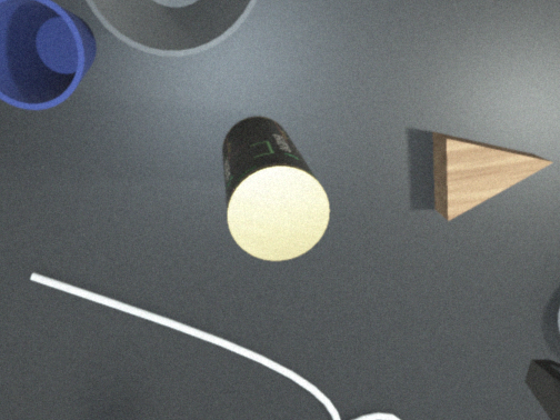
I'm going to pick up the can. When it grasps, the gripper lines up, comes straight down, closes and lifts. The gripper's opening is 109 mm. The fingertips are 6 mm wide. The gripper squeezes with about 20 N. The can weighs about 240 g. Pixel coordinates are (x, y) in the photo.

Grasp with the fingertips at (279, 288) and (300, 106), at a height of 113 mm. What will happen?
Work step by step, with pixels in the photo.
Way in: clear.
The fingers overlap it by 21 mm from their tips.
Width at the pads: 51 mm
Once gripped, the pads press on it about 5° from head-on.
Weight: about 240 g
Center of mass: (265, 176), 9 mm horizontally from the middle of where it's gripped
The pads can hold that.
Answer: It's held firmly, and lifts cleanly.
